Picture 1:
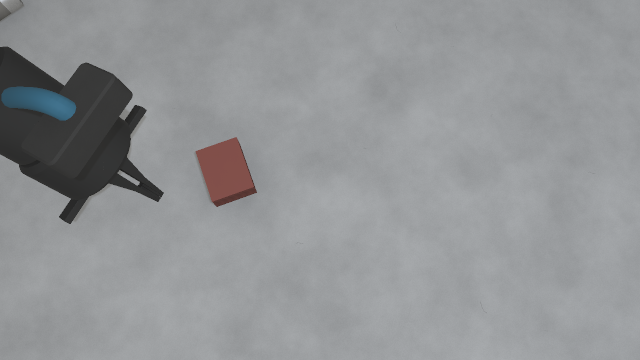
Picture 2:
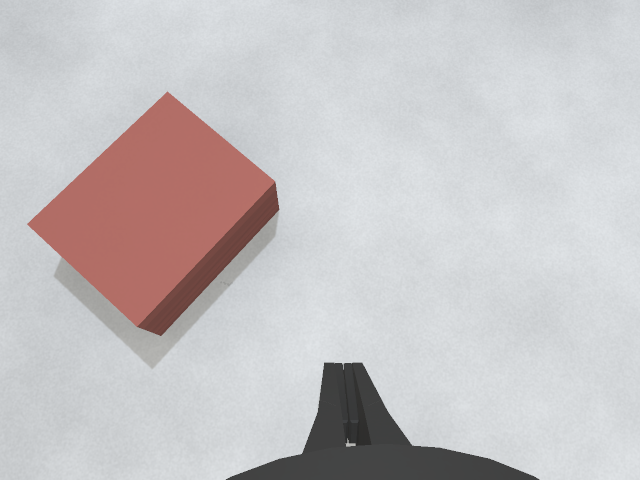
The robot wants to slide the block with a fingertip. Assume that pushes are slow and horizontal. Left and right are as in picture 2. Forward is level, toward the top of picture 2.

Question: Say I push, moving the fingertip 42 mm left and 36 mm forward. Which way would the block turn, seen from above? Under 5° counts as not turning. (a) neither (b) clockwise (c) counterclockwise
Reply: a
